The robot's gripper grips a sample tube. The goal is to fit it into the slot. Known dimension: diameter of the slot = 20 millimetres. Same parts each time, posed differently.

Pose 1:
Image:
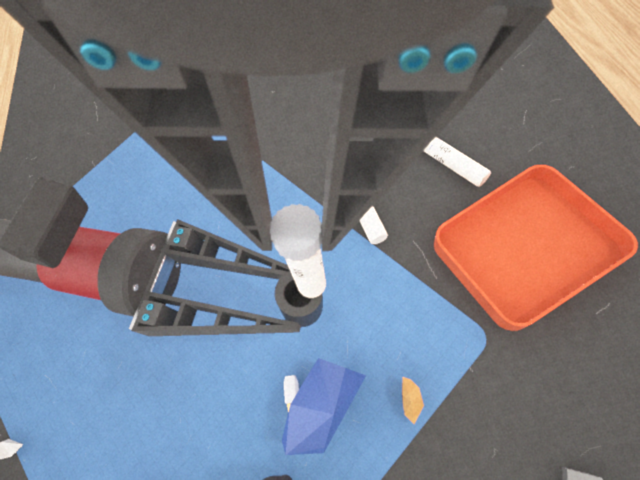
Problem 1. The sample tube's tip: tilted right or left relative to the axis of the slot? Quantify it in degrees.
3° right
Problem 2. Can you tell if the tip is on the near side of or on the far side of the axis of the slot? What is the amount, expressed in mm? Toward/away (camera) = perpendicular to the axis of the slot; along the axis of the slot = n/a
1.2 mm to the far side
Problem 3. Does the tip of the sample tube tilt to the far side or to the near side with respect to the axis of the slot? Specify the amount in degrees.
1° to the near side
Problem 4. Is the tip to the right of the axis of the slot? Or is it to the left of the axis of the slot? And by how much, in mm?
9.8 mm right
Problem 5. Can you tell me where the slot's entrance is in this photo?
(298,292)

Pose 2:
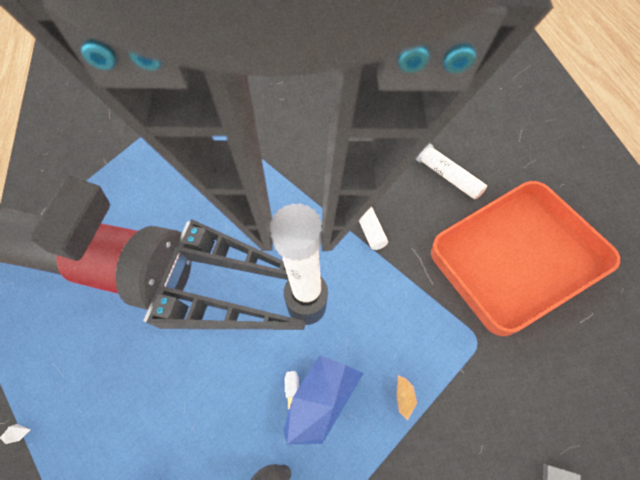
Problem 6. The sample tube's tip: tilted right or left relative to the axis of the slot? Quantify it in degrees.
2° right
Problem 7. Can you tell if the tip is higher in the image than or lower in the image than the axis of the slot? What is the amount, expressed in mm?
5.3 mm lower
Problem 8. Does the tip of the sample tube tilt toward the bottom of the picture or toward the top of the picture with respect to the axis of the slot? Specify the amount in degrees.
2° down
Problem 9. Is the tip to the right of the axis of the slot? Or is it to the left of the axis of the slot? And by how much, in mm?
1.1 mm right
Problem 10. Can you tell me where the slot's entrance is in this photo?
(305,292)
